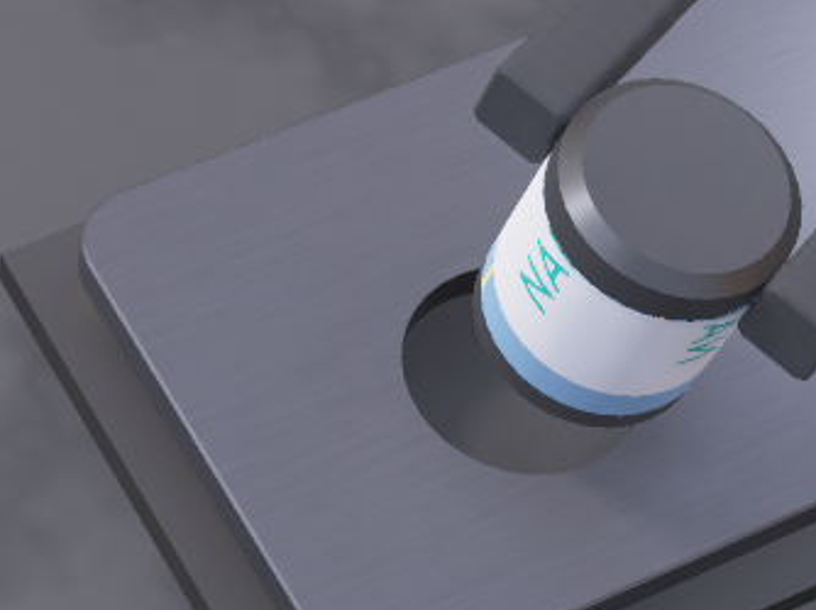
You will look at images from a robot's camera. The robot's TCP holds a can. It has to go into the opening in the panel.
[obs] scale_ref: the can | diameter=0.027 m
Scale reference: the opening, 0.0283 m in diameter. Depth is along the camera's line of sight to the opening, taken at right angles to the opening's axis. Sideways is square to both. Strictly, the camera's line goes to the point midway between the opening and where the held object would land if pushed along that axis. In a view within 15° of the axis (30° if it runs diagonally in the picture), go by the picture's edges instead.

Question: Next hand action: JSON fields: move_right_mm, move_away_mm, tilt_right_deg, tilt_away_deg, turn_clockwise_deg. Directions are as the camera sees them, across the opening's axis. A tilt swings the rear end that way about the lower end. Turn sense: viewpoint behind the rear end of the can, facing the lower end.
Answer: {"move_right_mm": -4.7, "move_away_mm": -3.7, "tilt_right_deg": -7, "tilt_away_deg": 2, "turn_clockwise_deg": 0}
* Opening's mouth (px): [522, 368]
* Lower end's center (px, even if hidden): [581, 328]
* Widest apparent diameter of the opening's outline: 248 px
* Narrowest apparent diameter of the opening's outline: 201 px
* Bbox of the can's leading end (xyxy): [485, 240, 678, 419]
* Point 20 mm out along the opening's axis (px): [556, 276]
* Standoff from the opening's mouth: 6.8 mm
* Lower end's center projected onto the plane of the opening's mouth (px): [569, 358]
